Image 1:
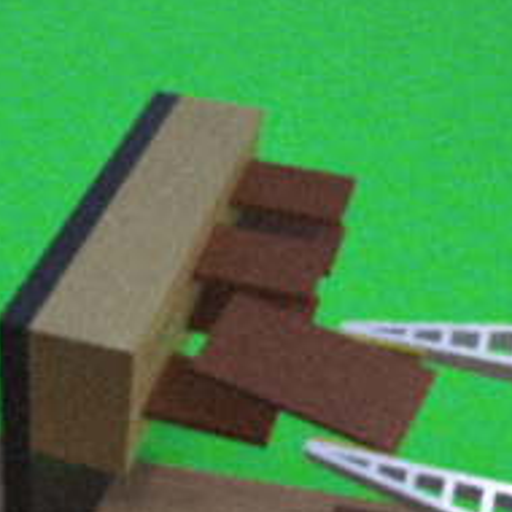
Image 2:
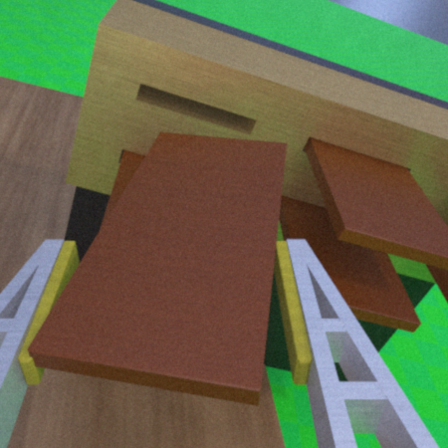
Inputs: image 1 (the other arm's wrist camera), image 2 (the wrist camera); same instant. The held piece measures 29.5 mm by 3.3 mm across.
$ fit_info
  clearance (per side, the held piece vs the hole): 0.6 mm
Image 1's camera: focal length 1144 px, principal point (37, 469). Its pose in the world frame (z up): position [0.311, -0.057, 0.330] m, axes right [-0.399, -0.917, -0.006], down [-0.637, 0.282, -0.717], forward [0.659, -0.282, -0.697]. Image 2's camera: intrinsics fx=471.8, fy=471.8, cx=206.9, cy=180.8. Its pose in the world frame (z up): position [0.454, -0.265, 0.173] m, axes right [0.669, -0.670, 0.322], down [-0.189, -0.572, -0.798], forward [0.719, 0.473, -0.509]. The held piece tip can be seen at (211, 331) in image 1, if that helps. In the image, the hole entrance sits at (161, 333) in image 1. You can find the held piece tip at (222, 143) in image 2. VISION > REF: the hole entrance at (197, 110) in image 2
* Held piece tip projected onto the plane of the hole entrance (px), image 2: (220, 118)
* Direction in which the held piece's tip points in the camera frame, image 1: [-0.85, -0.41, 0.34]

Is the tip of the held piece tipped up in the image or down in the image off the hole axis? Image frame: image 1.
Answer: Up

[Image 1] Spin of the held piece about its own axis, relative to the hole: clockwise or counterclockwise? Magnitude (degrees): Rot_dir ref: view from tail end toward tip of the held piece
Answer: 19° counterclockwise
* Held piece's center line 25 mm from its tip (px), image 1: (290, 363)
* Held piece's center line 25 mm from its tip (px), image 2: (200, 204)
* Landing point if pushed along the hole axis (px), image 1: (168, 321)
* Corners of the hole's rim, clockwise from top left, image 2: (140, 83), (256, 120), (250, 135), (135, 99)

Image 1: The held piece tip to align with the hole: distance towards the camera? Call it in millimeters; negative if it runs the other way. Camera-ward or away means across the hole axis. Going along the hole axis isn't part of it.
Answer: 5.4

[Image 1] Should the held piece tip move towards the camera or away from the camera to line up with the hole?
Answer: Towards
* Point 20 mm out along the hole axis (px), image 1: (228, 348)
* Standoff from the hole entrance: 13.4 mm
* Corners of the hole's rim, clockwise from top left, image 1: (177, 297), (176, 310), (145, 370), (145, 357)

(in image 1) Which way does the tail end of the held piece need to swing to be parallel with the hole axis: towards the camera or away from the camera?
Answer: Away

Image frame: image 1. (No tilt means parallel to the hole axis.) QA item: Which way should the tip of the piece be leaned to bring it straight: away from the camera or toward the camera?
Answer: The tip should be leaned 6° toward the camera.
